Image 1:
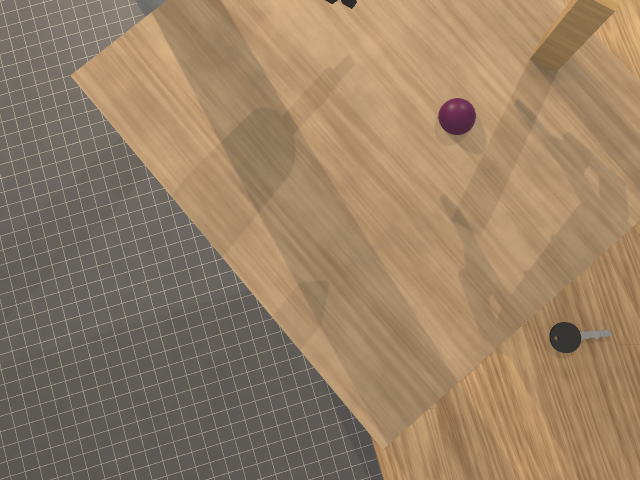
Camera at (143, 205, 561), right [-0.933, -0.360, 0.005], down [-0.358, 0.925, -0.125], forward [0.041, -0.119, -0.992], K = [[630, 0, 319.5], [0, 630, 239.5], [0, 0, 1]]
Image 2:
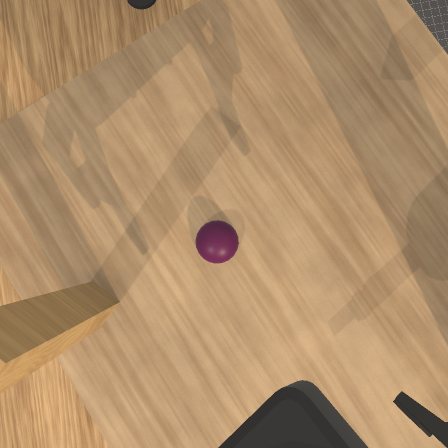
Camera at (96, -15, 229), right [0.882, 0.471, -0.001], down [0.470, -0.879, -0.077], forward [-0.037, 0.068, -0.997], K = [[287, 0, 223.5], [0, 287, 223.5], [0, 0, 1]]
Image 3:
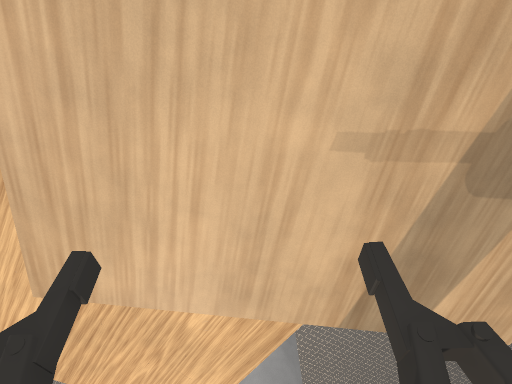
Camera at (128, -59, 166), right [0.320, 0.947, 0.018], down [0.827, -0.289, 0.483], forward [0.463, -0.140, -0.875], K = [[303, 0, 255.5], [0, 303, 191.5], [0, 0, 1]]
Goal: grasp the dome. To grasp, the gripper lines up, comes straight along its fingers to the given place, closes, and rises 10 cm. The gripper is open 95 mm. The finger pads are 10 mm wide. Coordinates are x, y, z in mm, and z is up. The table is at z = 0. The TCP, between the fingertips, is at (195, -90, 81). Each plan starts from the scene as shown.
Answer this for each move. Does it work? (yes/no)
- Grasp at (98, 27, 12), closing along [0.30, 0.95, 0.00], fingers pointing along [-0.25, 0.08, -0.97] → no
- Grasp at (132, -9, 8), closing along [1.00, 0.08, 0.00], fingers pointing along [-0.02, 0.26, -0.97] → no
